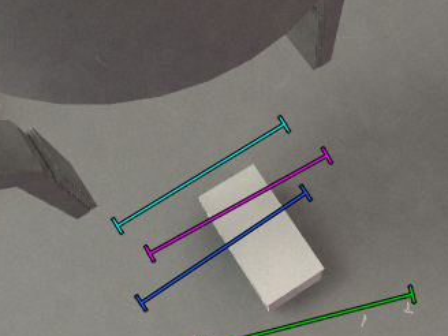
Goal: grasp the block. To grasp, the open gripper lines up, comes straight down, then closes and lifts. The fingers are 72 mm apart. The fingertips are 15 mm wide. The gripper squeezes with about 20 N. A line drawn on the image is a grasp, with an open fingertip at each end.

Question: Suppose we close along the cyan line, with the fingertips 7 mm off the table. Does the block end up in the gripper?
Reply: No
